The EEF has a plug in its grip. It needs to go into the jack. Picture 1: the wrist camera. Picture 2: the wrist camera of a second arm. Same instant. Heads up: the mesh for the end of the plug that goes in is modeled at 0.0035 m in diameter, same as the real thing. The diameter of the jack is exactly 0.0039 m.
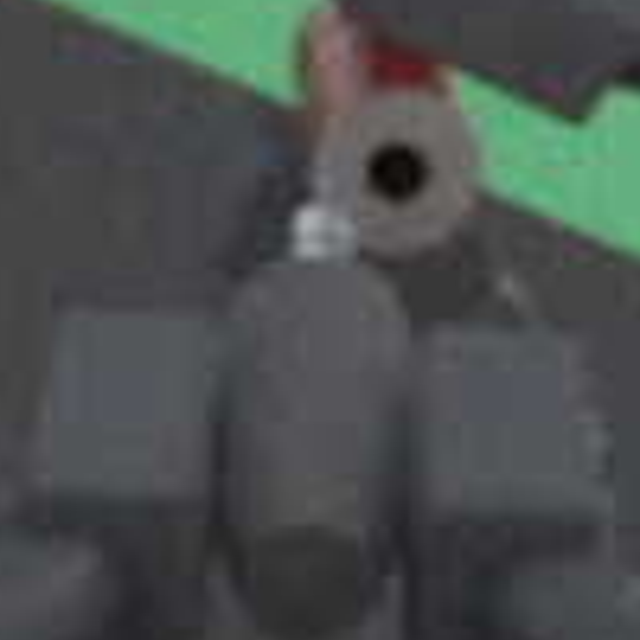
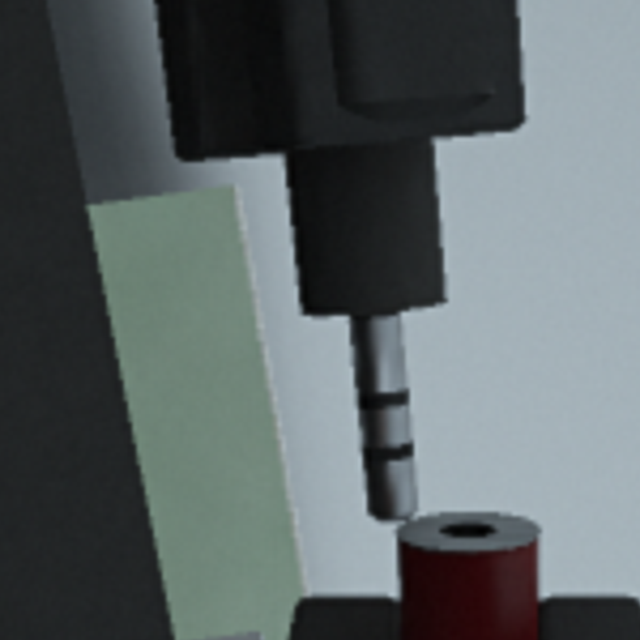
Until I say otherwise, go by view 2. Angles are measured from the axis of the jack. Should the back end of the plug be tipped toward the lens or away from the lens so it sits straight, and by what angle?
Toward the lens, 3°
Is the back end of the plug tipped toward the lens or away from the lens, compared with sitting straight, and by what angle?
Away from the lens, 3°
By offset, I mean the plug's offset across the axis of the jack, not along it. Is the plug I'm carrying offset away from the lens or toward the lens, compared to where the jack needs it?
It's offset away from the lens.
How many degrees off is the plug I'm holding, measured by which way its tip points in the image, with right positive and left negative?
4°
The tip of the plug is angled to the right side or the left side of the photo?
It is angled to the right side.
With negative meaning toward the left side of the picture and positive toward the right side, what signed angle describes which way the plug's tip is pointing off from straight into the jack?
+4°
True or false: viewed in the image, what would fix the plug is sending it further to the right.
True
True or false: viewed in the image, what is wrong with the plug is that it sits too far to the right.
False
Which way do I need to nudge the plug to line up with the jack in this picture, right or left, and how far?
Right, 5.0 mm
